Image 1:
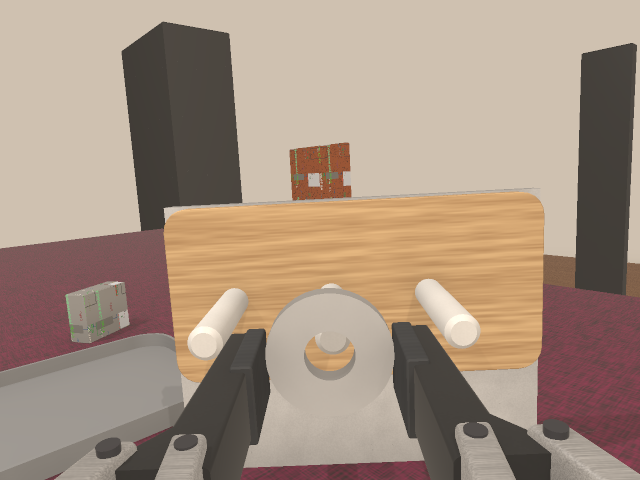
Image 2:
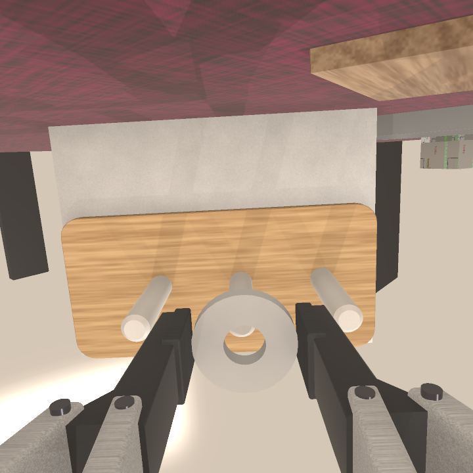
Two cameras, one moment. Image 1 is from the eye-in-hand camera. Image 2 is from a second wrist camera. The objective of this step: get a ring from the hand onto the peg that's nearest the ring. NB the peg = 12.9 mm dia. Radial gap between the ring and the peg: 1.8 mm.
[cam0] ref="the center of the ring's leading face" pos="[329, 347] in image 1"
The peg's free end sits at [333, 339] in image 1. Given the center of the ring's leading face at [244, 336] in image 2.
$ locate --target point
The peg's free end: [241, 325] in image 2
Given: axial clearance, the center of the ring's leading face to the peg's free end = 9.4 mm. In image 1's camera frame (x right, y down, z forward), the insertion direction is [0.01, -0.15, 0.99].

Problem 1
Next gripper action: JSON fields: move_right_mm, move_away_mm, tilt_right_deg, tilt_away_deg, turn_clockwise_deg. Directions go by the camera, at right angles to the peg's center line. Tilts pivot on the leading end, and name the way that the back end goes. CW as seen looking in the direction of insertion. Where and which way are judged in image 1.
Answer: {"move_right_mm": 1.3, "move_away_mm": 0.7, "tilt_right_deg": 0, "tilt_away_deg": 0, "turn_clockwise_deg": 0}
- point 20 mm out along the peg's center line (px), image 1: [333, 362]
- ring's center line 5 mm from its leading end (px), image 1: [329, 353]
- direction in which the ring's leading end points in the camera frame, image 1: [0.01, -0.15, 0.99]
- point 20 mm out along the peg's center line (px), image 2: [241, 348]
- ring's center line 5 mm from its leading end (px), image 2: [244, 342]
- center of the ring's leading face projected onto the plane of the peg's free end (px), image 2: [244, 326]
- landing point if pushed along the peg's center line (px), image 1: [329, 337]
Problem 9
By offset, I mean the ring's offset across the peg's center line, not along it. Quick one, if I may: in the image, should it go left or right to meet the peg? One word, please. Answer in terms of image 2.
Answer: left
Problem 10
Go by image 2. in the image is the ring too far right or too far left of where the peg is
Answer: too far right
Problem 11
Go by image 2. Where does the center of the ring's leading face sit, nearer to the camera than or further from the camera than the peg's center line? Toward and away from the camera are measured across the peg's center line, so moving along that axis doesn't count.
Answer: further
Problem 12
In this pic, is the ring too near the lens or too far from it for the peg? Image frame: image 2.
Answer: Too far
